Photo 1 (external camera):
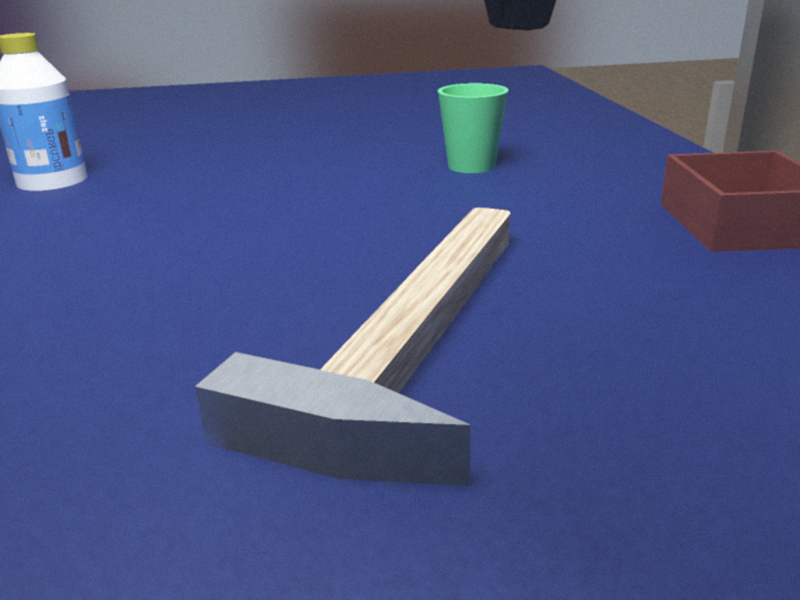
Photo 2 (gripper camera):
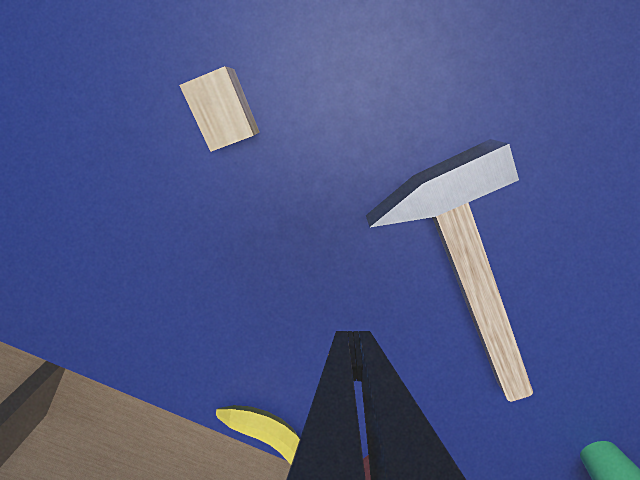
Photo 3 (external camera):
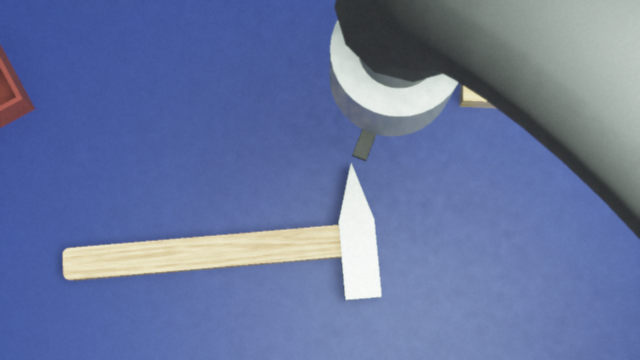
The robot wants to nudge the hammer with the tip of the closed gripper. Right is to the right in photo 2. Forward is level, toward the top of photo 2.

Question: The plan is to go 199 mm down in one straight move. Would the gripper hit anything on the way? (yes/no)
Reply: yes
